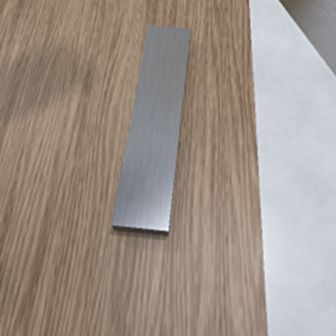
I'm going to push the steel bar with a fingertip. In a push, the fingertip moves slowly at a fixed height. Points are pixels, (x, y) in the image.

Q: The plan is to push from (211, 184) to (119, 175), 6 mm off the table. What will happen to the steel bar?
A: It slides, and turns clockwise by about 25° (seen from above).
